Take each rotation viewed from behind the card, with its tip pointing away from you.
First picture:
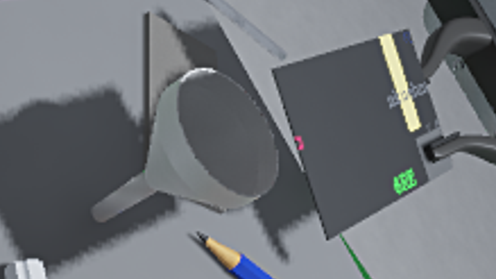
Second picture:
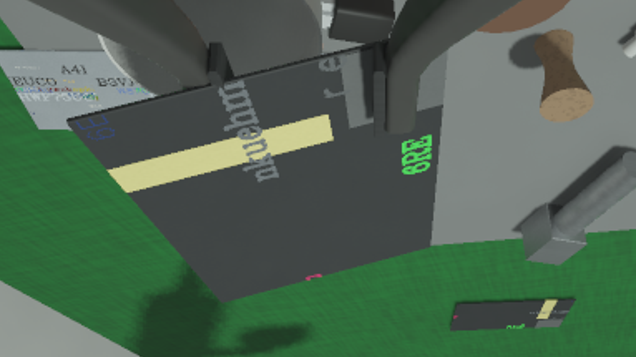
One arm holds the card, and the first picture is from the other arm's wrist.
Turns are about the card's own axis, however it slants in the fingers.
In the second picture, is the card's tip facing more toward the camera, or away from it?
Away
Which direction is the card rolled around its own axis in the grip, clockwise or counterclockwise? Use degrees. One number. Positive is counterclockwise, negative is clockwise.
15
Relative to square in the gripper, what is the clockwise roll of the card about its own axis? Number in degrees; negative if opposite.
-15
